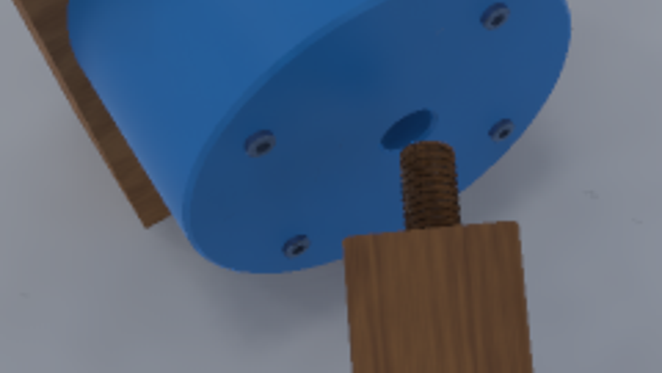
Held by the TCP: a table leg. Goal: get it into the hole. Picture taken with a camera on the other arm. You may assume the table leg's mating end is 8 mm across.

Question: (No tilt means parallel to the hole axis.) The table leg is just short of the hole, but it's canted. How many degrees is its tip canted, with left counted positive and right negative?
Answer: -27°
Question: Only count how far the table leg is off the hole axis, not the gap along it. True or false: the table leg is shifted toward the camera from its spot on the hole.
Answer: True
